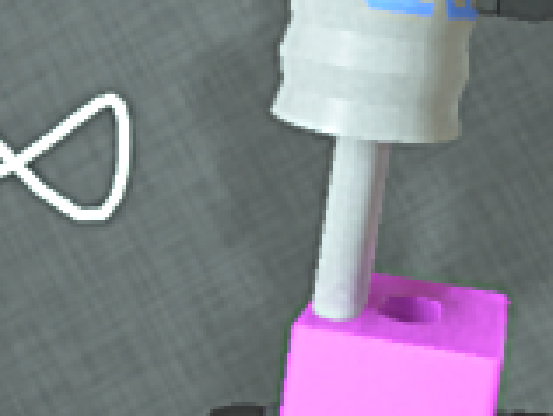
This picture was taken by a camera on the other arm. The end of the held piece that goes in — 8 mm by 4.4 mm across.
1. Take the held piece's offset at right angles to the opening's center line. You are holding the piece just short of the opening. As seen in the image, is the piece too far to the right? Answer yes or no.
No

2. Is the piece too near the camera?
Yes

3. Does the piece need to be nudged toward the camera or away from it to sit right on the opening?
Away from it

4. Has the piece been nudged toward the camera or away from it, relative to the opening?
Toward it
